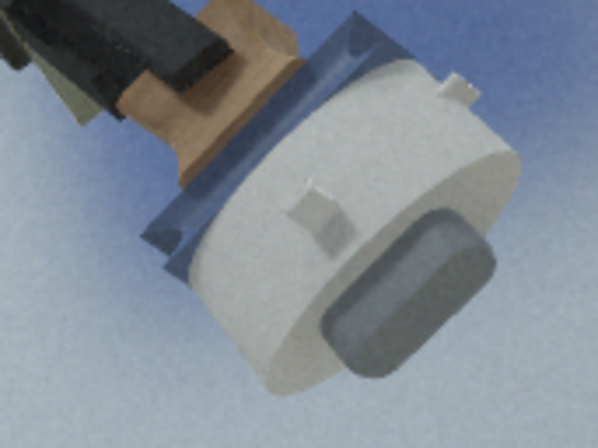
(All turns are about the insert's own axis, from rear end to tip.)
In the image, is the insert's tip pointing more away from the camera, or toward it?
toward

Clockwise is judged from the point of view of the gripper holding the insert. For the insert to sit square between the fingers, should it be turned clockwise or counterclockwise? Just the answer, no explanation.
counterclockwise
